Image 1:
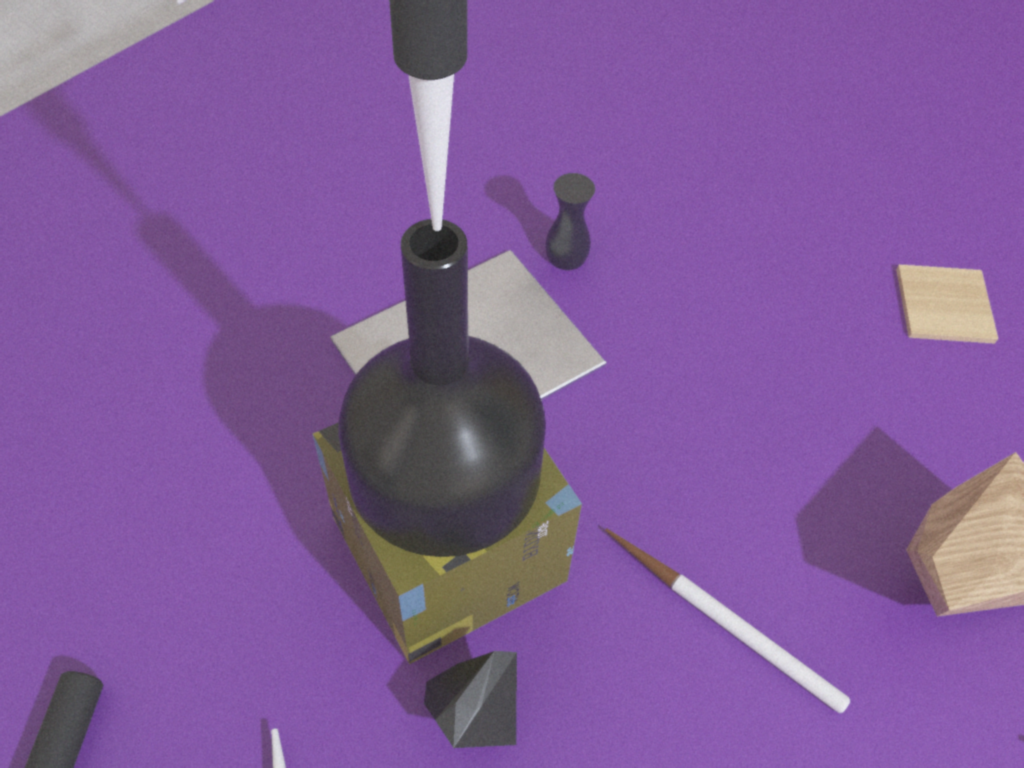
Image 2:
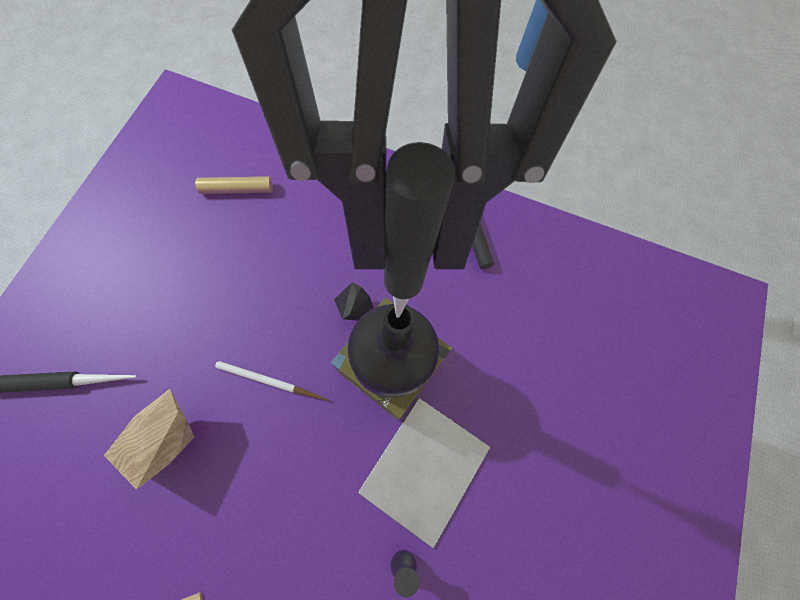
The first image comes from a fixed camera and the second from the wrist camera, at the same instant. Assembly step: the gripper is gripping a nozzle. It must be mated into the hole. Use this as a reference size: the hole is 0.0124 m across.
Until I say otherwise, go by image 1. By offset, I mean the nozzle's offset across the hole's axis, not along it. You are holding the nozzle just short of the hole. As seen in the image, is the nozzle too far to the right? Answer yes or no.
Yes
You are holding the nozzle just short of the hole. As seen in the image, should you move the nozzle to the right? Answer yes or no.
No
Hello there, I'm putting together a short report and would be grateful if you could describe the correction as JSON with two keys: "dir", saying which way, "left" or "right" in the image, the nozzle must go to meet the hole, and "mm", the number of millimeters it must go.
{"dir": "left", "mm": 0.9}
